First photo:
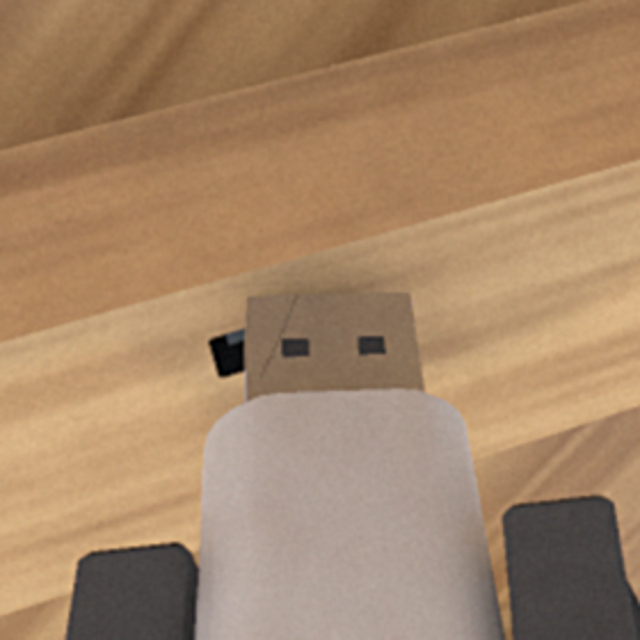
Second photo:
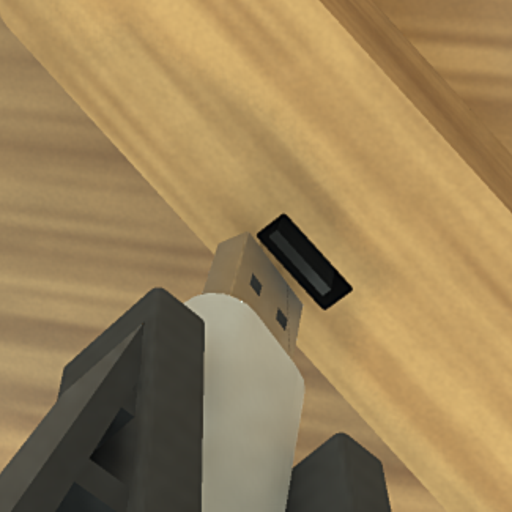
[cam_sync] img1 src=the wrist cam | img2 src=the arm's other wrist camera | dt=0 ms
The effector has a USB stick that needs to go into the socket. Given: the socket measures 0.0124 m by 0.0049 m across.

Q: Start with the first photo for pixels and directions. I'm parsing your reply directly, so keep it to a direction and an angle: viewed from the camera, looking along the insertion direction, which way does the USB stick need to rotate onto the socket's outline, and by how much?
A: counterclockwise 11°
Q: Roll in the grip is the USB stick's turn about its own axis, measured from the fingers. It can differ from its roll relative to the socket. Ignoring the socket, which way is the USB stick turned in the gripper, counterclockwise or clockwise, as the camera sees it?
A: It's turned clockwise in the gripper.
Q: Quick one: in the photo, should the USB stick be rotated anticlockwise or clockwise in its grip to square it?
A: It should be rotated anticlockwise in its grip.
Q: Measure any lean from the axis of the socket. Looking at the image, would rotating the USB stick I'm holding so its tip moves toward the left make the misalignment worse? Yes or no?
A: No
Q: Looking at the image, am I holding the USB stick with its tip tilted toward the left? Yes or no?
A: No
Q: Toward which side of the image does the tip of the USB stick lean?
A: Right
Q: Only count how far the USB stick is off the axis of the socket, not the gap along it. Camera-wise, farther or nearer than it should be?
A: Nearer
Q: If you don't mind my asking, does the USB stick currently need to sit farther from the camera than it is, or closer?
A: farther
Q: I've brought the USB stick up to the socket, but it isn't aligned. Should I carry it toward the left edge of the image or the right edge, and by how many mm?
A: The left edge, 2.9 mm
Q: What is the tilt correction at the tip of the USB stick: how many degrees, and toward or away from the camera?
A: 8° toward the camera
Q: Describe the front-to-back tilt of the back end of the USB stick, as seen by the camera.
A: Leaning toward the camera
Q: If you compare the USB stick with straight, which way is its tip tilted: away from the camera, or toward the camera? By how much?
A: Away from the camera, 8 degrees
